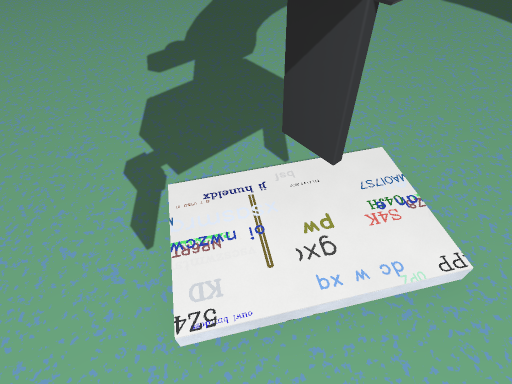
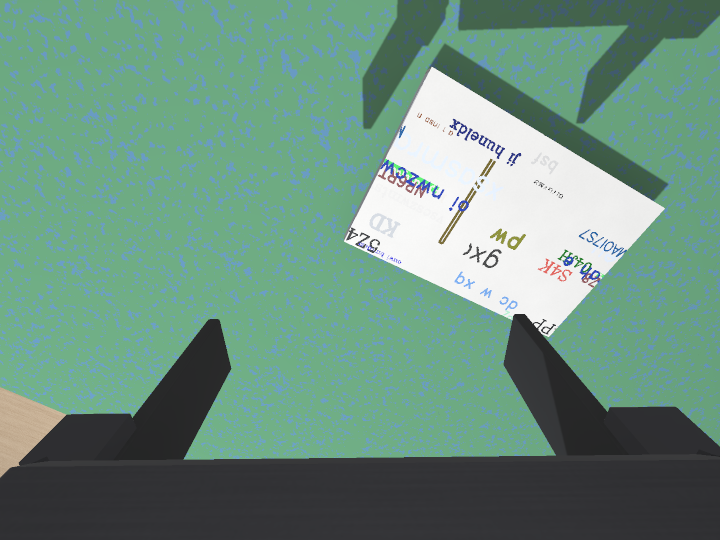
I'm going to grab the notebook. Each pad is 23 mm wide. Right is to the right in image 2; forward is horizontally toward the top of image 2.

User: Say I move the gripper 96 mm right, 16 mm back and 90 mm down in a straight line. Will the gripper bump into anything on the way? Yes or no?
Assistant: Yes
